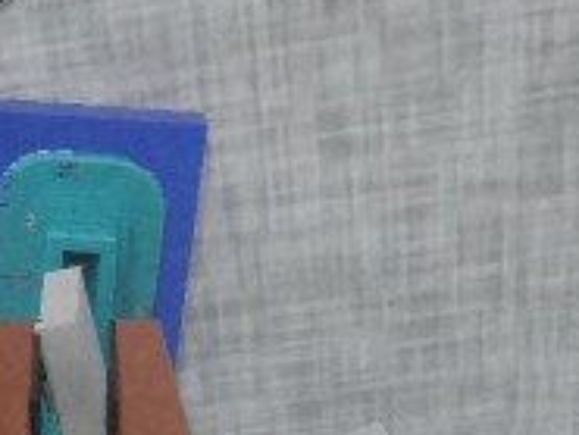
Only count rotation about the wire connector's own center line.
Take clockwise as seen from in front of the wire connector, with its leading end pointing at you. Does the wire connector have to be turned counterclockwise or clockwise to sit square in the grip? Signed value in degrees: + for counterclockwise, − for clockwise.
+13
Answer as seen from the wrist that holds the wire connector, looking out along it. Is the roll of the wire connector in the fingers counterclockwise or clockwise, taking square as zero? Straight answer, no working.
Counterclockwise
